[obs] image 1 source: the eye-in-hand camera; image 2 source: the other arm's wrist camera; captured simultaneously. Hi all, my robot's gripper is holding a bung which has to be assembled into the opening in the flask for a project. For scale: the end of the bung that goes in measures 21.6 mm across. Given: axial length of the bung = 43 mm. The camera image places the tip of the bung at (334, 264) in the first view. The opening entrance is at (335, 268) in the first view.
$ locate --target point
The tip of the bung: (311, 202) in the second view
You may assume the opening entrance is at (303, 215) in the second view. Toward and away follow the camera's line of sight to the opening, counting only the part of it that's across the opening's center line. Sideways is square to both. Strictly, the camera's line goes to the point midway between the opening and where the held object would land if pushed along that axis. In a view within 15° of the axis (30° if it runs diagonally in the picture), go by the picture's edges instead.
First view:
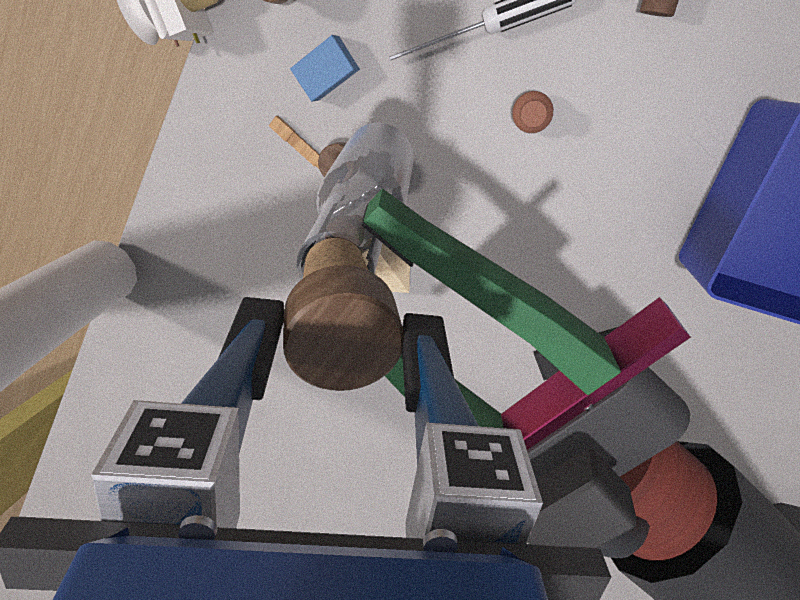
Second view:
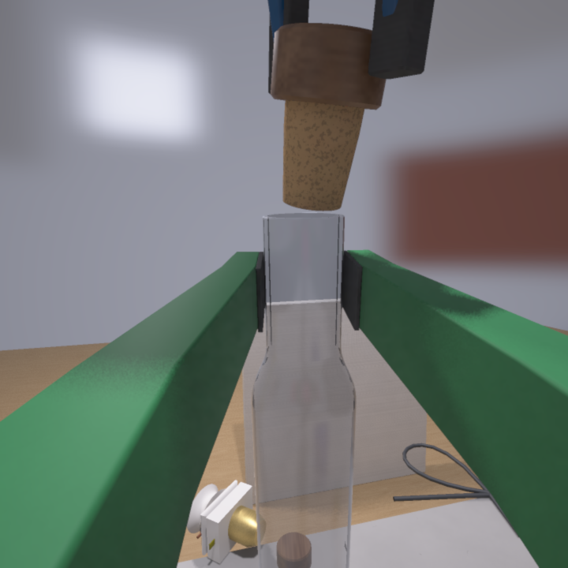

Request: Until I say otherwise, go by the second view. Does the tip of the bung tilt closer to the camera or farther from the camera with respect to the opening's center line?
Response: Farther
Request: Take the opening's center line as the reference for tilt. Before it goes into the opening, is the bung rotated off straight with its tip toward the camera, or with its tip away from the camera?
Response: It's rotated with its tip away from the camera.
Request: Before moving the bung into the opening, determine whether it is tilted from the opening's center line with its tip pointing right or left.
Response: Left
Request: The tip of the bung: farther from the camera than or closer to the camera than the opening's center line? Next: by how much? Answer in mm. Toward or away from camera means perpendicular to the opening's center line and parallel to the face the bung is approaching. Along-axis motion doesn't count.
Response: Farther, 1.9 mm
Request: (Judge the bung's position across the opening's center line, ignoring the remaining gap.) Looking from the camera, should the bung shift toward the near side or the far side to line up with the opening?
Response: Near side
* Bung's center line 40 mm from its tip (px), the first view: (344, 339)
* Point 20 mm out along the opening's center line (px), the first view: (323, 298)
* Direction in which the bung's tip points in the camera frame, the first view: [-0.17, -0.53, 0.83]
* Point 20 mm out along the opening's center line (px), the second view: (303, 146)
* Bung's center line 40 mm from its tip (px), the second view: (331, 50)
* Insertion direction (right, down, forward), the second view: [0.01, 0.97, 0.26]
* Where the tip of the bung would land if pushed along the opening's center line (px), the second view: (311, 214)
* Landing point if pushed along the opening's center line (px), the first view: (336, 259)
